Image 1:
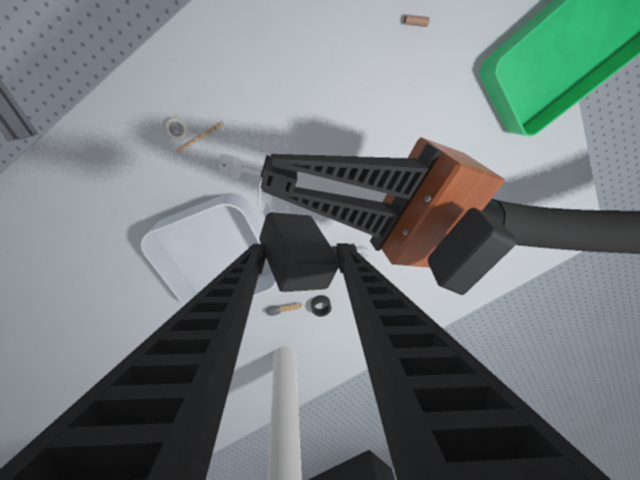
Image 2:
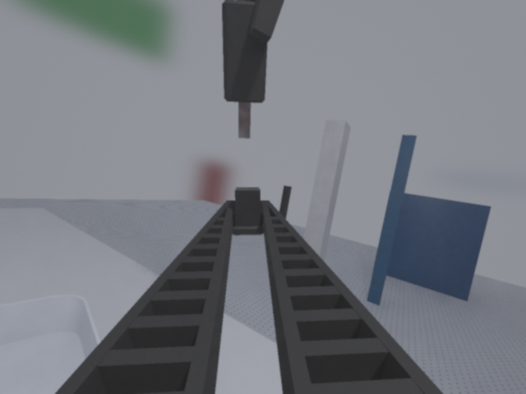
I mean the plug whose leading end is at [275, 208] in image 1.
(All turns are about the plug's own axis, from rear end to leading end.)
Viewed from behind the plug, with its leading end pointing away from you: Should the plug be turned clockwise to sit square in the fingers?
no
